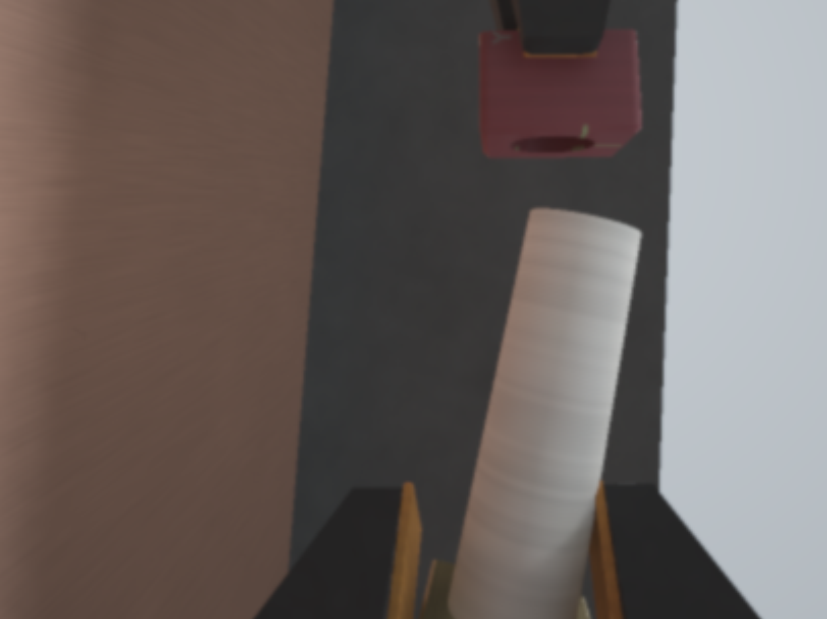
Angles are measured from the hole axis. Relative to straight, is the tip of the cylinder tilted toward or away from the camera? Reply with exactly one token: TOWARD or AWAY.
AWAY
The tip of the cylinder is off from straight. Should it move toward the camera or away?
toward
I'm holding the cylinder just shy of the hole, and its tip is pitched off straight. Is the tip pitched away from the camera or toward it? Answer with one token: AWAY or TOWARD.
AWAY
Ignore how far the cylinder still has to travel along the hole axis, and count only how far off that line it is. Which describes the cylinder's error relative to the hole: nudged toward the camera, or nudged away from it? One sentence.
It's nudged toward the camera.
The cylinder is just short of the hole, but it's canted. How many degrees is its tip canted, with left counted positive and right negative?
-13°
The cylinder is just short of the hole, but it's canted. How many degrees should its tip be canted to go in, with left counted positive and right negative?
+13°
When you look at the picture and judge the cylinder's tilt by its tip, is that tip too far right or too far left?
The tip is too far right.
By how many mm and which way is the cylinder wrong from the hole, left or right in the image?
6 mm right
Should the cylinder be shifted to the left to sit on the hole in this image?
Yes
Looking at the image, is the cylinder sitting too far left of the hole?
No
